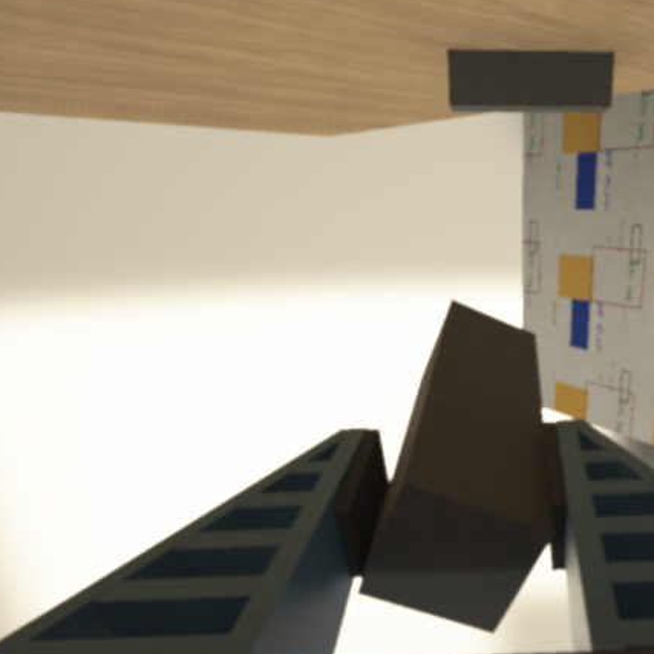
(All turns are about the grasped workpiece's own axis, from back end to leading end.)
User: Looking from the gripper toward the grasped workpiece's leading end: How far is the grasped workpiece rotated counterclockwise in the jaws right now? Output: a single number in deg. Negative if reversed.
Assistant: -26
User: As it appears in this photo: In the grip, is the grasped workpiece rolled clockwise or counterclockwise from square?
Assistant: Clockwise
